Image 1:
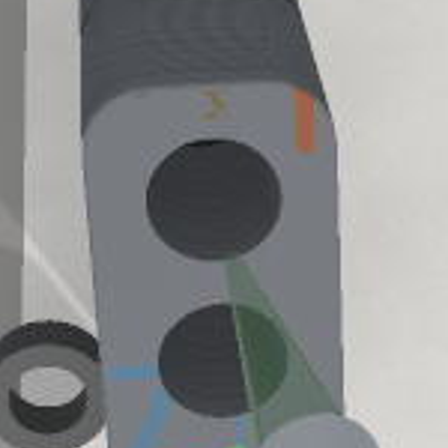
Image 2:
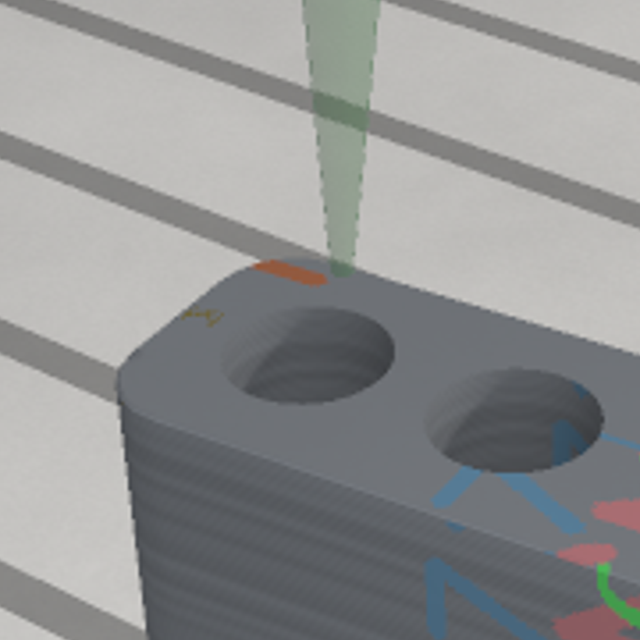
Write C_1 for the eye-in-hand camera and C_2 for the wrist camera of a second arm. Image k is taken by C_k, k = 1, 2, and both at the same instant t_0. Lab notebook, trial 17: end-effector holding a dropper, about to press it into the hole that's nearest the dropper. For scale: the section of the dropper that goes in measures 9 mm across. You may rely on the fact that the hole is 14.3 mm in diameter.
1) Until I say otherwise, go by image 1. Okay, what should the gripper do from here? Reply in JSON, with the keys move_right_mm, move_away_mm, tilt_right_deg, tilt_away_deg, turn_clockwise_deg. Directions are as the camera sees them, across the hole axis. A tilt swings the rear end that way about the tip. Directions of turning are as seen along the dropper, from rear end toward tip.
{"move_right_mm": -1.0, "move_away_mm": -3.1, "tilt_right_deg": -6, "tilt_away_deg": 0, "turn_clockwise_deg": 0}
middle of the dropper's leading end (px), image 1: (232, 259)
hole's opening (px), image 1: (214, 200)
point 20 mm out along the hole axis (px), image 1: (227, 285)
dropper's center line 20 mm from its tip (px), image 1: (267, 348)
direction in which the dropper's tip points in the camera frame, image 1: [-0.29, -0.44, 0.85]
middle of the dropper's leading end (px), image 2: (341, 271)
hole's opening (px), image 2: (307, 354)
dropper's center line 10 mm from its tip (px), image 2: (341, 158)
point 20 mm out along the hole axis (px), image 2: (292, 141)
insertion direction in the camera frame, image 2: [-0.02, 0.83, 0.55]
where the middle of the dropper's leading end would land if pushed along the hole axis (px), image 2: (346, 356)
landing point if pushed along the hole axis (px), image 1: (227, 225)
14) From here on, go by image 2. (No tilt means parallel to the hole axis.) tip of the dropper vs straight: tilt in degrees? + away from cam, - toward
-5°
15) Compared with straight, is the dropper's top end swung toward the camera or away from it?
The top end is swung away from the camera.
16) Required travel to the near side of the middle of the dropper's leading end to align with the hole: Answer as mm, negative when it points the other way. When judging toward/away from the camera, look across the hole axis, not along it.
-0.7
